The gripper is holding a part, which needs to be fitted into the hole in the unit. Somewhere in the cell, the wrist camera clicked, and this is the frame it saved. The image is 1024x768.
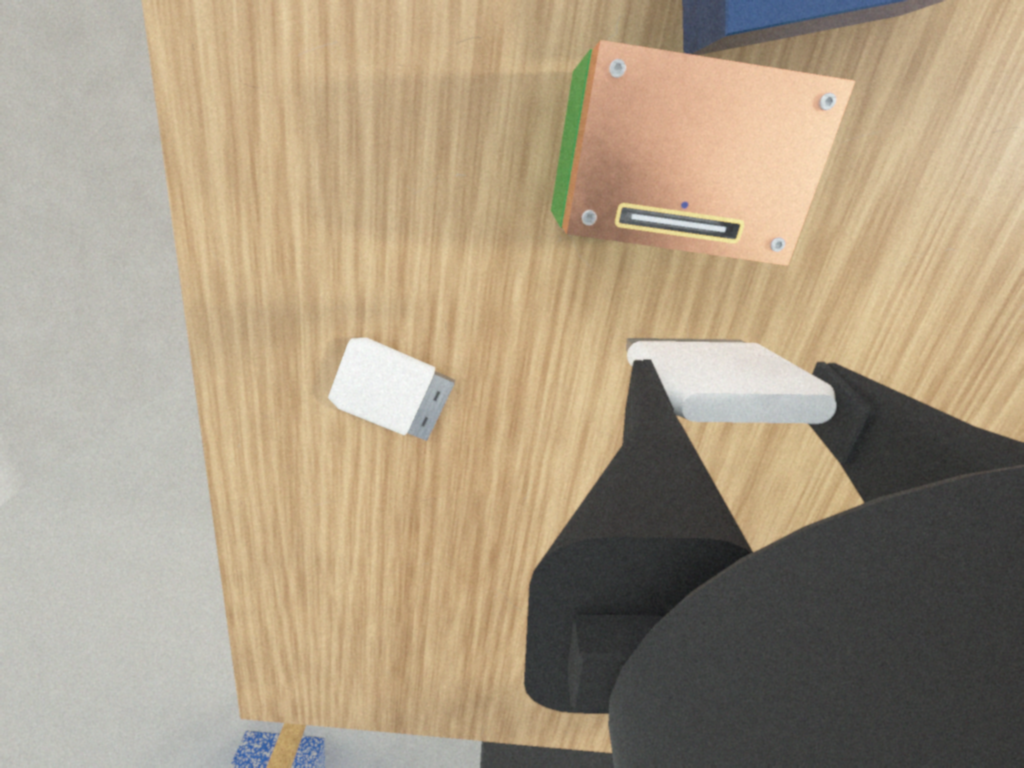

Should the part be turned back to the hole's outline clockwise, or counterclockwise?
clockwise

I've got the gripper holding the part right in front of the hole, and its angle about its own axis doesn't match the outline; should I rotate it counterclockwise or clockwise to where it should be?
Rotate it 7° clockwise.

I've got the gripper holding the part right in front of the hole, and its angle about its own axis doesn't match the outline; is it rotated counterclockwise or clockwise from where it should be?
It's rotated 7° counterclockwise from where it should be.

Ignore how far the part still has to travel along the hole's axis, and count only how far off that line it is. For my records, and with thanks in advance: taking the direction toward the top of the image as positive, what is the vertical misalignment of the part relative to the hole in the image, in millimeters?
-34.4 mm

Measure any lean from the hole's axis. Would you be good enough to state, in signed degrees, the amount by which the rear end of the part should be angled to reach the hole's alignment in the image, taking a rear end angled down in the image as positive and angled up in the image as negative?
+5°
